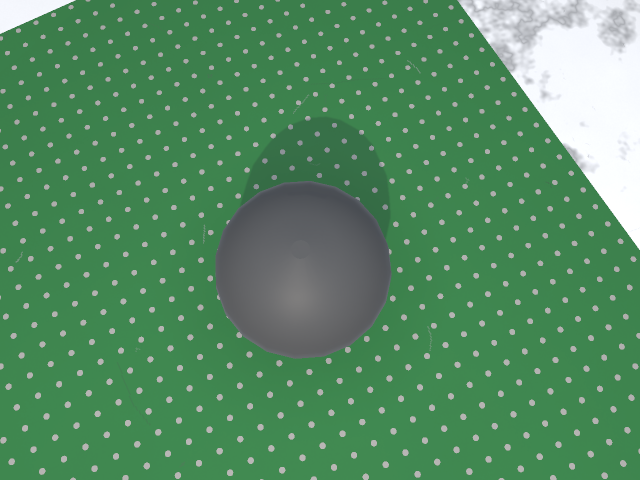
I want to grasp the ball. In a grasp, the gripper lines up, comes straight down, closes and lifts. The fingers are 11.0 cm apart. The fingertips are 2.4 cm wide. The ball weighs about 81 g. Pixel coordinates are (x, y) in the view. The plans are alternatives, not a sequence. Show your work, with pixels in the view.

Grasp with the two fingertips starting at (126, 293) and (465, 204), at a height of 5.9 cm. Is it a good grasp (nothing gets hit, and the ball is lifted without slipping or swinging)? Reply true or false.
Way in: clear.
The fingers overlap it by 0.5 cm from their tips.
They meet a corner or a slope.
That's too steep for friction to hold.
Answer: false

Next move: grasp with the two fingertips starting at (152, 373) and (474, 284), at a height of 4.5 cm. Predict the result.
Way in: clear.
The fingers overlap it by 1.6 cm from their tips.
They meet a corner or a slope.
That's too steep for friction to hold.
Answer: It slips out of the fingers as they lift.

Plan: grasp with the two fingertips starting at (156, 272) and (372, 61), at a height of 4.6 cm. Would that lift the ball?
Way in: clear.
The fingers overlap it by 0.9 cm from their tips.
They only catch its edge, so the first finger pushes it aside.
Answer: No.

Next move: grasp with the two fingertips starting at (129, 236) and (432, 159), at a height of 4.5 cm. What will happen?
Way in: clear.
The fingers overlap it by 1.7 cm from their tips.
They meet a corner or a slope.
That's too steep for friction to hold.
Answer: It slips out of the fingers as they lift.

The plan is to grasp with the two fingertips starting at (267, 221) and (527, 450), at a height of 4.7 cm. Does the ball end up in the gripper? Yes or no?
Way in: a finger hits the ball at (259, 217).
Answer: No
